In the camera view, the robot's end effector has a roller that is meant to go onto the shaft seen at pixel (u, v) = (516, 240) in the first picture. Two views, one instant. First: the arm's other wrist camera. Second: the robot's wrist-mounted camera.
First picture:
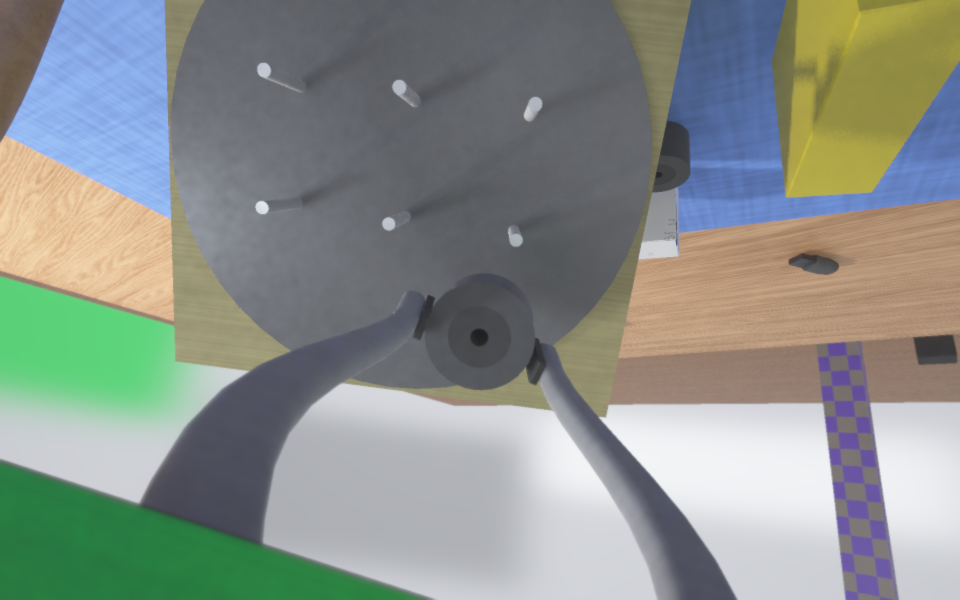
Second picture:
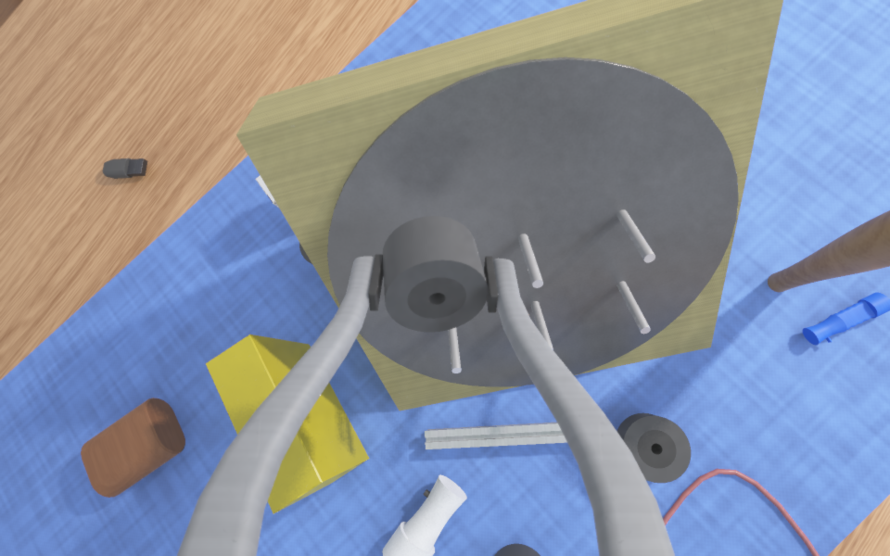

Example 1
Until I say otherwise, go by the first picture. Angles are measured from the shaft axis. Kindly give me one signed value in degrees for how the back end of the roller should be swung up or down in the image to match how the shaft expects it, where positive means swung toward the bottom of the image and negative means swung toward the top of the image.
+4°
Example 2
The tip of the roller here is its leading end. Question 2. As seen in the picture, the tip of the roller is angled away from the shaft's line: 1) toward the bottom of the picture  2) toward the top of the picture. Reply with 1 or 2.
1
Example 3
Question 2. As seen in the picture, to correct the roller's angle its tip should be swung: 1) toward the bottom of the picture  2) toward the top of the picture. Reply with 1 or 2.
2
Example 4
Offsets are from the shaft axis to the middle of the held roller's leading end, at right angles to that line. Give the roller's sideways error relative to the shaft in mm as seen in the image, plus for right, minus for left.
-9.9 mm
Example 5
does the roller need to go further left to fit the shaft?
no
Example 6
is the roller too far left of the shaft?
yes
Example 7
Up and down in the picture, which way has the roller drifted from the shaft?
Down
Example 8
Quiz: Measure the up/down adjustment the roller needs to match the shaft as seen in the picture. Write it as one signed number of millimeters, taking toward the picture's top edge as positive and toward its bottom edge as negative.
+26.5 mm
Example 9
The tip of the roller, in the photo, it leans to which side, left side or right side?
right
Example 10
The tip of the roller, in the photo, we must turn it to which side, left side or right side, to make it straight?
left
